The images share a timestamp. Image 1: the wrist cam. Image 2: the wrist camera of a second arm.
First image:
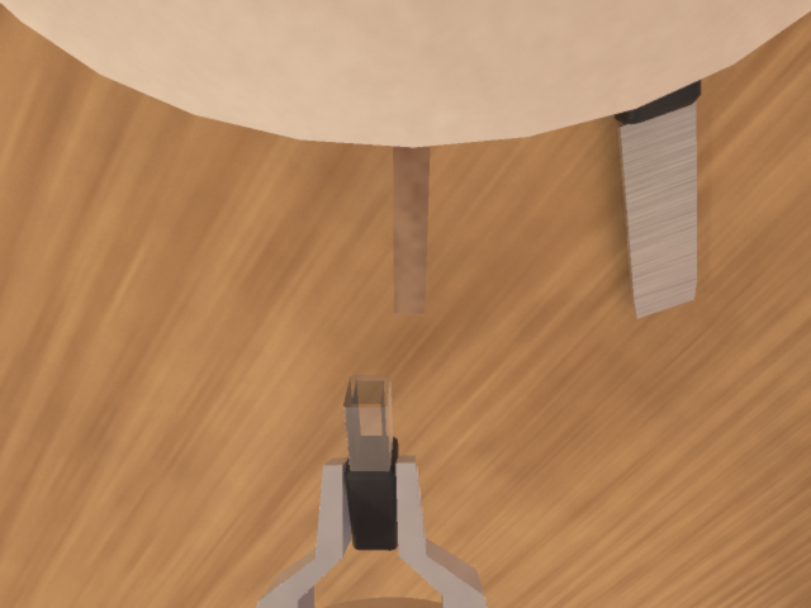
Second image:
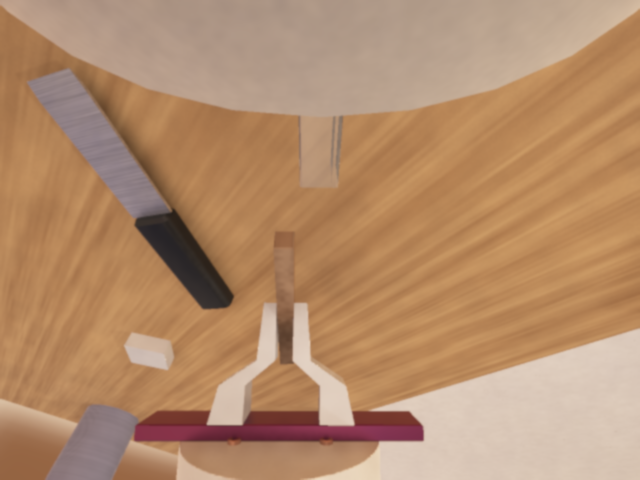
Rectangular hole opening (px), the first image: (367, 390)
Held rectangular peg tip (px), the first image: (410, 306)
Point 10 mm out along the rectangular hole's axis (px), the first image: (365, 357)
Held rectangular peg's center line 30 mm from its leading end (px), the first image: (412, 167)
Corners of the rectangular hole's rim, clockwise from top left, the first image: (356, 378), (383, 379), (380, 402), (350, 402)
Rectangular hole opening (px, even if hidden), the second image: (318, 175)
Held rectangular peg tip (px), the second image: (284, 239)
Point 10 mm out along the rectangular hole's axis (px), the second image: (317, 203)
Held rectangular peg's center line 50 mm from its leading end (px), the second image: (286, 324)
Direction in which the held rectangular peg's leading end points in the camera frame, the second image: [0.06, -0.74, -0.67]
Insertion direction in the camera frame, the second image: [0.03, -0.74, -0.67]
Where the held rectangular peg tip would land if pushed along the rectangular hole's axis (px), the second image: (280, 176)
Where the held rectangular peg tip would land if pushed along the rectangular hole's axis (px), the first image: (411, 392)
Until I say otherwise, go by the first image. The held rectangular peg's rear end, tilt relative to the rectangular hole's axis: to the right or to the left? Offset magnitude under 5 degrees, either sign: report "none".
none
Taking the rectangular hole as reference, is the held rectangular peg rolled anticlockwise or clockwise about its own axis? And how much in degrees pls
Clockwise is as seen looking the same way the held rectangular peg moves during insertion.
Clockwise, 1 degree
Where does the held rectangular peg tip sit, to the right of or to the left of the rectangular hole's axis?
Right
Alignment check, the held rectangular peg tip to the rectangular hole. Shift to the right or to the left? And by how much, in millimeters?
Left, 11 mm
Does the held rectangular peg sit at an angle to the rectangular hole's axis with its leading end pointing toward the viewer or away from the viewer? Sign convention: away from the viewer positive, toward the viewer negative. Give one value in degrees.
0
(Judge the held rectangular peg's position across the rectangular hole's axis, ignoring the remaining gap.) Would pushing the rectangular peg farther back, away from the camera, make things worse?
No
